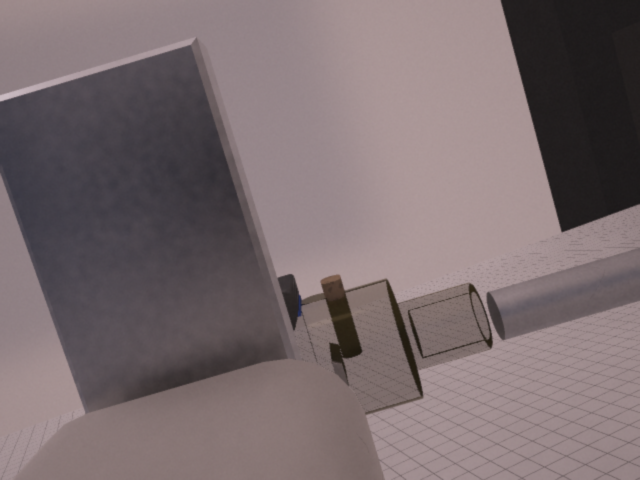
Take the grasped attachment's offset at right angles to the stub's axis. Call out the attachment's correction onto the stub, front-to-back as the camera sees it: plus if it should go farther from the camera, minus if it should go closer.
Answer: -6.2 mm

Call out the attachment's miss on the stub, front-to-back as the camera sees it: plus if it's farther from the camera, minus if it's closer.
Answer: +6.2 mm

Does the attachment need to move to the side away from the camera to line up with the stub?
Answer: No

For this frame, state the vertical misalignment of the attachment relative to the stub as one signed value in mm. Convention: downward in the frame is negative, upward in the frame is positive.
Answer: +1.1 mm

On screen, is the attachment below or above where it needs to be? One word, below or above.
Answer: above

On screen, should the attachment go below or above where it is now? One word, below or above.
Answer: below
